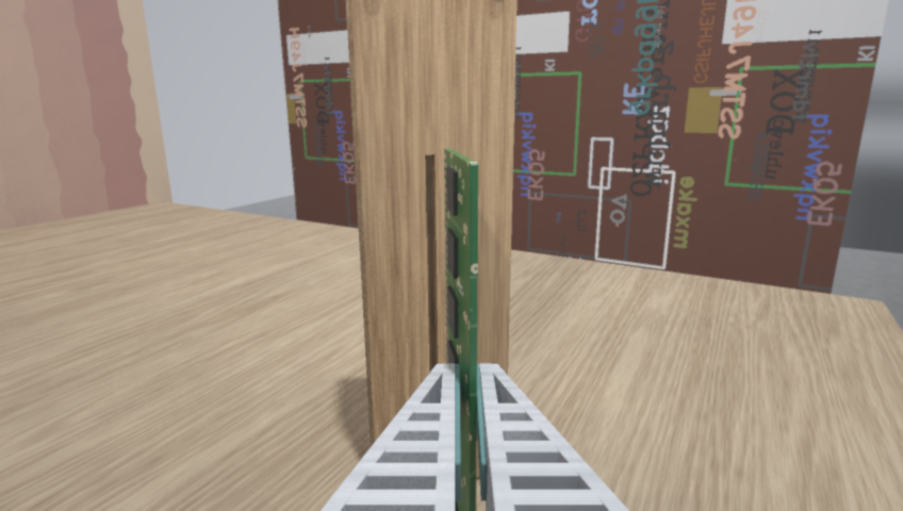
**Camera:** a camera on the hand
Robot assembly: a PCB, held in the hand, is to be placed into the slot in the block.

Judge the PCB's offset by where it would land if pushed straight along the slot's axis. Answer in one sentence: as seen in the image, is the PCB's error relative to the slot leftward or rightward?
Its error is rightward.
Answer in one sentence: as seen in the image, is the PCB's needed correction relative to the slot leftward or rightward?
Its needed correction is leftward.
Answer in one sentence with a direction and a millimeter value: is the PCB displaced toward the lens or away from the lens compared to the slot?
It is displaced 3.3 mm toward the lens.
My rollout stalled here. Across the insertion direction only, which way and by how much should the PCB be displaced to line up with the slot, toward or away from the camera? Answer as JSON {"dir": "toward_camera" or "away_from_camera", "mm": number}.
{"dir": "away_from_camera", "mm": 3.3}
